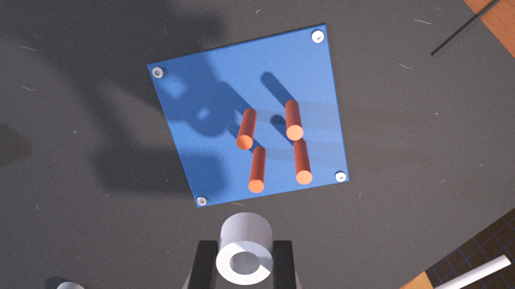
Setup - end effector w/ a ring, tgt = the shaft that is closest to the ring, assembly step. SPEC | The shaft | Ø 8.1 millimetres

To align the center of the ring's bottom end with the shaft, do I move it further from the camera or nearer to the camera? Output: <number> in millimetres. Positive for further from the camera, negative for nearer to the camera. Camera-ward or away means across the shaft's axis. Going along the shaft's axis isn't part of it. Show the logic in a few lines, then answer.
Leading end at (246, 232), shaft at (256, 186)
Gap along the axis ≈ 32.1 mm
Pushed straight on, it lands at (251, 195)
Its miss has a component of 9.8 px further from the camera
Scale that way ≈ 1.61 px/mm
Offset = 9.8 / 1.61 = 6.1 mm
Final answer: -6.1

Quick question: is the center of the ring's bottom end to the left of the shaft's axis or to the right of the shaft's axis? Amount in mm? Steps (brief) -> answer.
Leading end at (246, 232), shaft at (256, 186)
Gap along the axis ≈ 32.1 mm
Pushed straight on, it lands at (251, 195)
Its miss has a component of 3.5 px to the left
Scale that way ≈ 1.87 px/mm
Offset = 3.5 / 1.87 = 1.9 mm
Final answer: Left, 1.9 mm
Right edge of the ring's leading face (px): (271, 235)
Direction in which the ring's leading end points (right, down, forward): [0.00, -0.42, 0.91]
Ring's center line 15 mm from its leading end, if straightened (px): (243, 255)
